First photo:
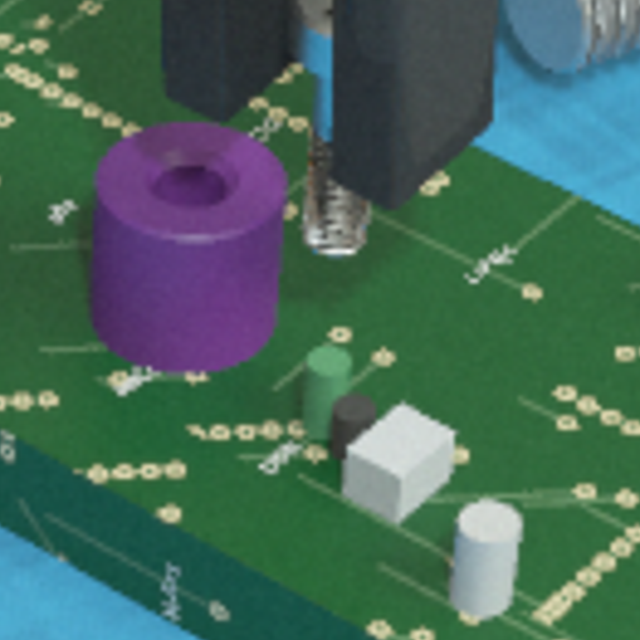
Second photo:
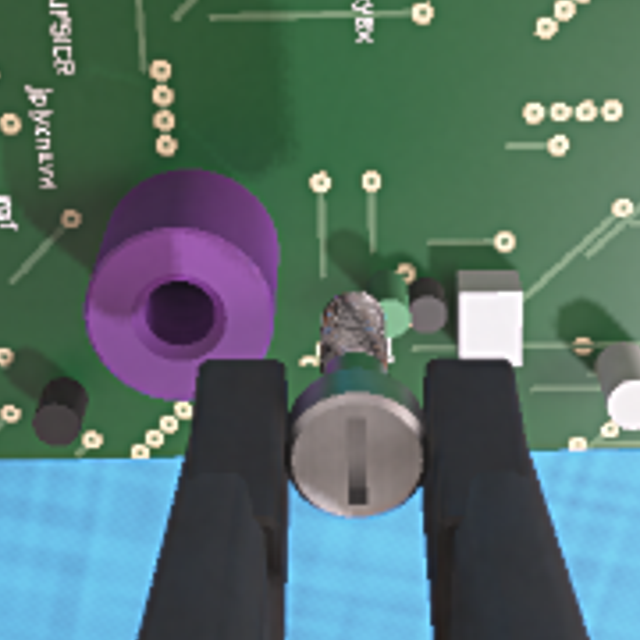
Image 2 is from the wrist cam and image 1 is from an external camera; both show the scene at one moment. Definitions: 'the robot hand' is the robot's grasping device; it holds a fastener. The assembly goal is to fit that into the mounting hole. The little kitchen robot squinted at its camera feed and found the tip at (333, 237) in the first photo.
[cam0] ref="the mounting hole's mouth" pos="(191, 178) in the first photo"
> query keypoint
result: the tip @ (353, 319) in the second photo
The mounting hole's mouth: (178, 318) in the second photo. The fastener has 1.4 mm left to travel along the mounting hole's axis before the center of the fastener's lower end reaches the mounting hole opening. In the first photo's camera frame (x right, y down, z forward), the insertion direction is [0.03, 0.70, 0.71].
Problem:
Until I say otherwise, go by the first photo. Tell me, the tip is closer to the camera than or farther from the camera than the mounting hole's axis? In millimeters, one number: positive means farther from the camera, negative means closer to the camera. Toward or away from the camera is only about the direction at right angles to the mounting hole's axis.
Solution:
-9
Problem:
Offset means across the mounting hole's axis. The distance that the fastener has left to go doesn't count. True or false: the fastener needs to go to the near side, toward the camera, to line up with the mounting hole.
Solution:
False
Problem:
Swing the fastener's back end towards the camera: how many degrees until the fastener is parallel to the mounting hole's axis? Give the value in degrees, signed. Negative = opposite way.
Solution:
0
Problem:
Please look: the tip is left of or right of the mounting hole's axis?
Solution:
Right
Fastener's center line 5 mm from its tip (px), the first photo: (337, 193)
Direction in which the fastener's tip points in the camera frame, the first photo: [0.03, 0.70, 0.71]
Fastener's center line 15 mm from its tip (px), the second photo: (355, 393)
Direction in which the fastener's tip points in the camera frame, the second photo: [0.00, -0.45, 0.89]
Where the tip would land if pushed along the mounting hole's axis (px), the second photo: (352, 313)
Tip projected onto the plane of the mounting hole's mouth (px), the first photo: (332, 248)
